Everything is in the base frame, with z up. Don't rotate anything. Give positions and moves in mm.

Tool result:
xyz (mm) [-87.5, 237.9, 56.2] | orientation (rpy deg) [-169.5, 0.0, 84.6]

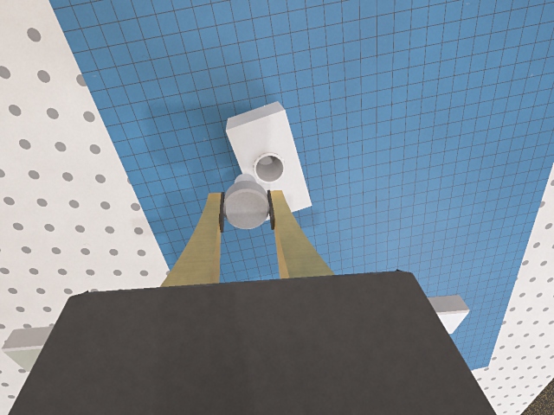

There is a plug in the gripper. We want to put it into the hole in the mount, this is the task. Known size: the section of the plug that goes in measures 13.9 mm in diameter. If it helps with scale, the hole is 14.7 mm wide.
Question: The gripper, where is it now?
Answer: [-87.5, 237.9, 56.2]

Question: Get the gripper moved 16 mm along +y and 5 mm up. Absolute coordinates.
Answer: [-87.5, 253.9, 61.2]
